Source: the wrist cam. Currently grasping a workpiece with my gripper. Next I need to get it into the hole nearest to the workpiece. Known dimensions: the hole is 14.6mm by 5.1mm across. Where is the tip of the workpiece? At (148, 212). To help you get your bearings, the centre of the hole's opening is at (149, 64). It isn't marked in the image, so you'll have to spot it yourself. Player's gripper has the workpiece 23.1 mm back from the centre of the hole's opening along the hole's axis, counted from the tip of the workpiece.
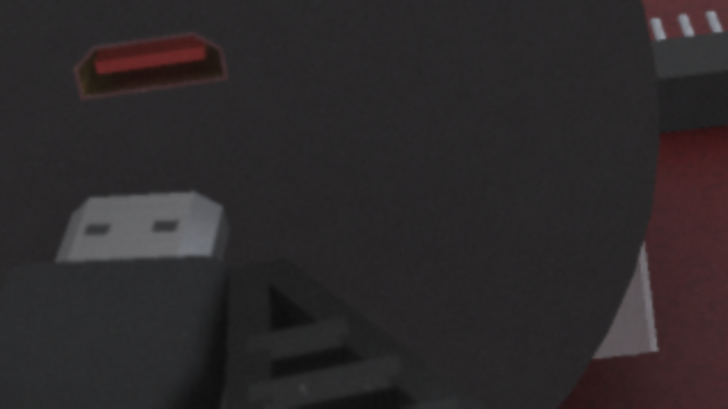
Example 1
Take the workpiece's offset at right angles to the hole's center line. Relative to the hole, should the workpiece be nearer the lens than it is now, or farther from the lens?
Nearer
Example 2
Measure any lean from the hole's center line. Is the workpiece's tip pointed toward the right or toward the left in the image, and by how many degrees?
Toward the right, 6°
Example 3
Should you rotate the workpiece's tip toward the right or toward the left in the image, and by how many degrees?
Toward the left, 6°
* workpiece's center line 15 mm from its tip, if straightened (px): (130, 325)
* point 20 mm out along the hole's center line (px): (128, 179)
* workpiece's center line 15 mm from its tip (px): (107, 344)
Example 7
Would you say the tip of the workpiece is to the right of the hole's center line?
yes
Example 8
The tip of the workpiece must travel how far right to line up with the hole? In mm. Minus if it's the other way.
-2.3
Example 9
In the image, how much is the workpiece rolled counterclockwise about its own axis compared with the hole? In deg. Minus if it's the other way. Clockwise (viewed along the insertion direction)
1
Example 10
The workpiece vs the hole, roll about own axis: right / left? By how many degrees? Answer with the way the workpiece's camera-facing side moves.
1° left
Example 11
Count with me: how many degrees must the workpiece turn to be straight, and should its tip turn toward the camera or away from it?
9 degrees, away from the camera.
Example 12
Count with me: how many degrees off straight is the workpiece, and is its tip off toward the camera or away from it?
9 degrees, toward the camera.
